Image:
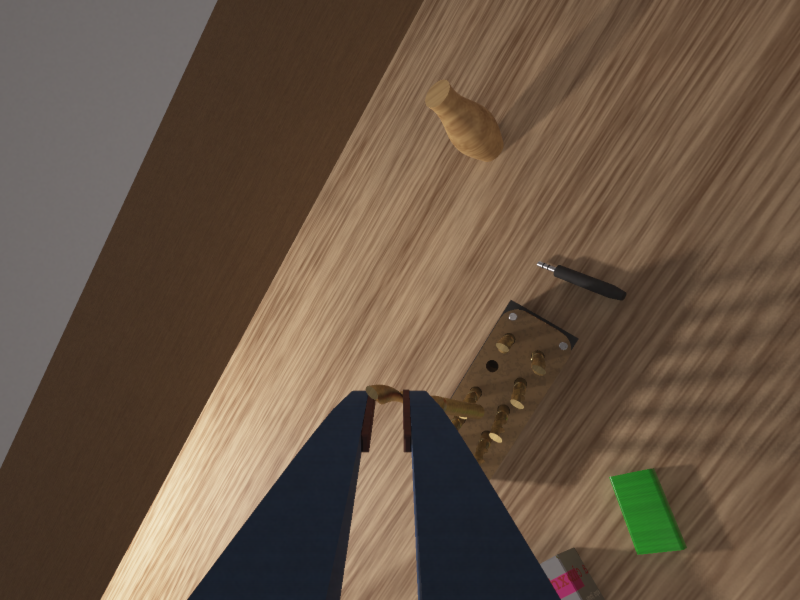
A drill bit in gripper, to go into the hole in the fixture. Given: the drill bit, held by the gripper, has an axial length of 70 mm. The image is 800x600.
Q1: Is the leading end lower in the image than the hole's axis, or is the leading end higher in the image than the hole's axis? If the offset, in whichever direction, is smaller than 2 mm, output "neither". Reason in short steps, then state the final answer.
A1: Leading end at (478, 412), hole at (492, 366)
Gap along the axis ≈ 56.0 mm
Pushed straight in, it lands at (490, 388)
Its miss has a component of 22.8 px toward the bottom of the picture
Scale that way ≈ 1.82 px/mm
Offset = 22.8 / 1.82 = 12.5 mm
So: Lower
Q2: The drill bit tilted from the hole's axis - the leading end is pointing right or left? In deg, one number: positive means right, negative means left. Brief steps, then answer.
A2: Leading end at (478, 412)
50 mm back along its center line: (409, 399)
If it were straight, that would be at (459, 448)
The difference has a component of 53.5 px left
At about 2.99 px/mm, that's 53.5 / 2.99 = 17.9 mm
Its rear end leans asin(17.9 / 50) = 21° that way, so its leading end points right
So: 21
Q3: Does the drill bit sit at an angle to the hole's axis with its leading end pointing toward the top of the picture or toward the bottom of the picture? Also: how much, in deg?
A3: Down, 15°
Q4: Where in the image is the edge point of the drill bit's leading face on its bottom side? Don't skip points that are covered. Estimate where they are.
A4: (477, 417)
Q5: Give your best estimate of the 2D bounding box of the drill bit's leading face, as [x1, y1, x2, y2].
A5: [473, 406, 483, 417]
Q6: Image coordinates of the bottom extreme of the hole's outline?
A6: (492, 372)
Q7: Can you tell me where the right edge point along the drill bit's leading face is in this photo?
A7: (483, 412)
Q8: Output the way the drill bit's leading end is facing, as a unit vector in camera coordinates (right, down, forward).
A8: [0.61, 0.28, 0.75]
